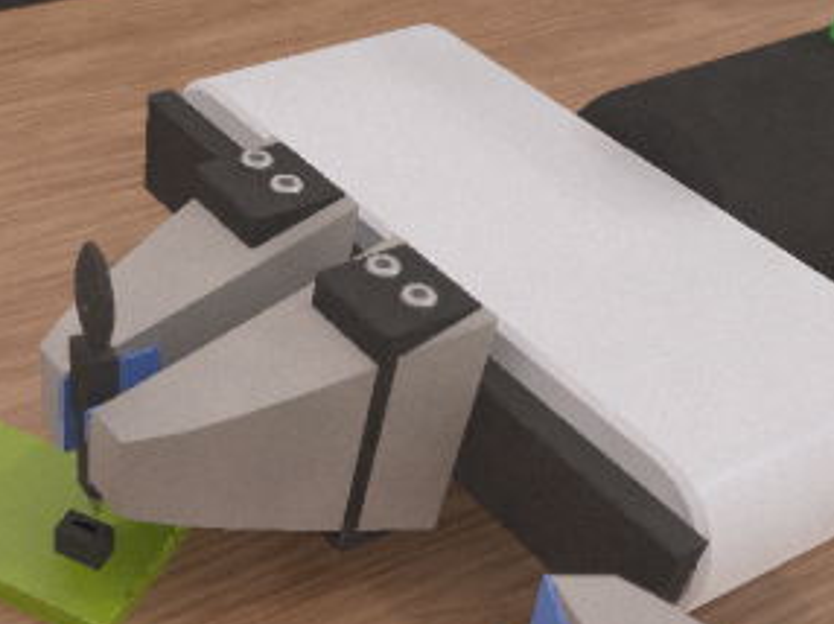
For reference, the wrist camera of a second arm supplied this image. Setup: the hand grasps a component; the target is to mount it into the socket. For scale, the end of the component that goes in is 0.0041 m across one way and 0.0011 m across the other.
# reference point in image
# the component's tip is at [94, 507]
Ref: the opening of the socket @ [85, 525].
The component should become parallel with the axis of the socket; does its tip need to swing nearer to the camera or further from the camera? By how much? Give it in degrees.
further, 1°

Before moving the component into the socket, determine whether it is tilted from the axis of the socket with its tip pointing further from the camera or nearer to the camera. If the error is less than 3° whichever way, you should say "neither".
neither

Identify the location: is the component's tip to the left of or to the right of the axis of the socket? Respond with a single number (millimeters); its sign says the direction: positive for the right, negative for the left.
1.3

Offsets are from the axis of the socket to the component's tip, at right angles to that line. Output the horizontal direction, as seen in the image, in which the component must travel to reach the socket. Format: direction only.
left

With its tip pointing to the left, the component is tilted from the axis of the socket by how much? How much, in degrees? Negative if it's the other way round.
-1

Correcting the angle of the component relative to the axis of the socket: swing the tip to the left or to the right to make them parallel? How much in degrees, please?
left, 1°

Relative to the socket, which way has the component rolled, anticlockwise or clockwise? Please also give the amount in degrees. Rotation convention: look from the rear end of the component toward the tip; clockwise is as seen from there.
Unclear from this view: somewhere between 54° clockwise and 17° clockwise. A closer look or another angle would help.

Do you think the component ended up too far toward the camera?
No
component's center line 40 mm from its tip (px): [94, 288]
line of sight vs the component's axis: 46°
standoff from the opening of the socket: 2.1 mm
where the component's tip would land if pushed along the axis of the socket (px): [93, 516]
